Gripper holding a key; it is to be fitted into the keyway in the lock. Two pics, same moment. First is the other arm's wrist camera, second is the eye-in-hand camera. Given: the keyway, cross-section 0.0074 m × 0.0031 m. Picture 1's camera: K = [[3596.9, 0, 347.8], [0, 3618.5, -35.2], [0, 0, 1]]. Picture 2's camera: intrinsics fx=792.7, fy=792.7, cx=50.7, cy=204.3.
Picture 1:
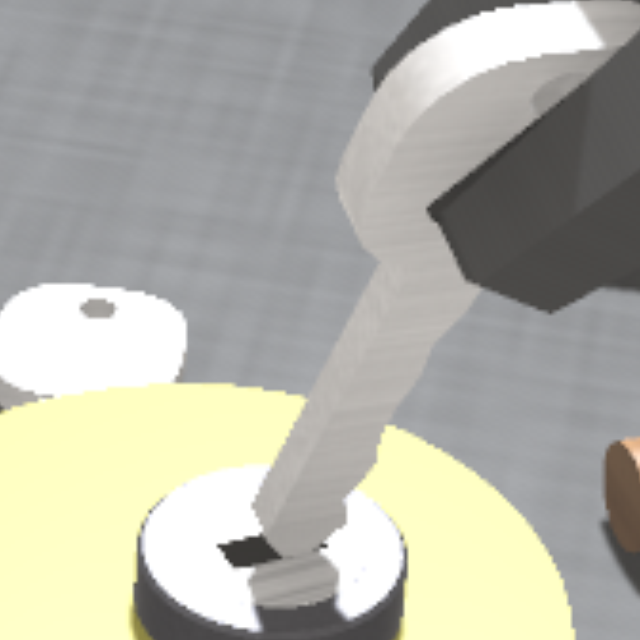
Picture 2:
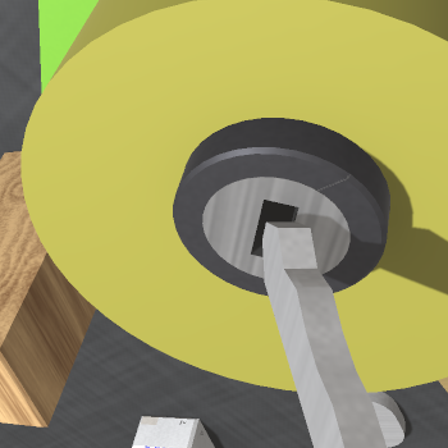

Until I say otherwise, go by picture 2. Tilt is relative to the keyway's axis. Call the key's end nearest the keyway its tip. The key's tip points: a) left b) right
a
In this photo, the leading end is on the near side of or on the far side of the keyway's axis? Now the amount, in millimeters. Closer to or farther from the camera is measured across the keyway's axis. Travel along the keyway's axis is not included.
1 mm to the near side
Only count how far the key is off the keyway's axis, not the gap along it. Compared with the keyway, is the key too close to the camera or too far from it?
Too close
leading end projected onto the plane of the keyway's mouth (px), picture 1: (288, 546)
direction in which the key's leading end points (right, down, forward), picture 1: [-0.32, 0.67, 0.67]
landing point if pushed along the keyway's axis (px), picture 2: (280, 225)
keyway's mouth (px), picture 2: (273, 231)
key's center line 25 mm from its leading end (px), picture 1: (409, 321)
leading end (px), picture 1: (289, 538)
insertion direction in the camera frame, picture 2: [0.35, -0.67, 0.66]
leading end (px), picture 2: (279, 231)
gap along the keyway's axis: 1 mm
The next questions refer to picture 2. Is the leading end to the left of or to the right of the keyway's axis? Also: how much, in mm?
0 mm
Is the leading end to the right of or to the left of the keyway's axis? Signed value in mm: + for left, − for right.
0
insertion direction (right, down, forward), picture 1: [-0.07, 0.87, 0.49]
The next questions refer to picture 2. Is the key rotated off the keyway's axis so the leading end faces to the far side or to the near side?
far side
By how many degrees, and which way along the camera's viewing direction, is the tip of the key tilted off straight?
6° away from the camera
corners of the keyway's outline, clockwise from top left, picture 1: (215, 545), (311, 521), (330, 547), (234, 571)
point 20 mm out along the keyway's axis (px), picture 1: (291, 308)
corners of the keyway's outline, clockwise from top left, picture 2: (263, 198), (299, 207), (283, 262), (250, 254)
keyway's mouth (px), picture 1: (272, 546)
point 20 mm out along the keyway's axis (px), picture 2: (230, 417)
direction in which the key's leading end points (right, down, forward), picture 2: [0.00, -0.63, 0.78]
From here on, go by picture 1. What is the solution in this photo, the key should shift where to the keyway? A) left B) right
A
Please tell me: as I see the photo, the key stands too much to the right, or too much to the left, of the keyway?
Too much to the right
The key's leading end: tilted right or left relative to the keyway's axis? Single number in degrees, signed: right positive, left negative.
-15
